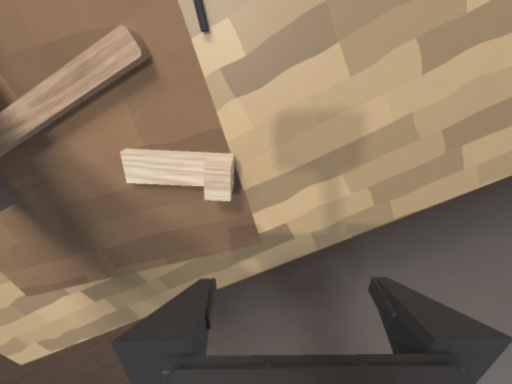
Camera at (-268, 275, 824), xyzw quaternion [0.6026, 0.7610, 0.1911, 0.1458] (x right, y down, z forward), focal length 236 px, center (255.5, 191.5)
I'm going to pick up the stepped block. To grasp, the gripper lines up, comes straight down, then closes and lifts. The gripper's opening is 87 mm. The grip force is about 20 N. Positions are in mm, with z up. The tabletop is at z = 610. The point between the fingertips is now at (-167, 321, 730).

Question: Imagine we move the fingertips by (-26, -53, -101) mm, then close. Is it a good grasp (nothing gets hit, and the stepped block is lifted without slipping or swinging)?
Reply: Yes
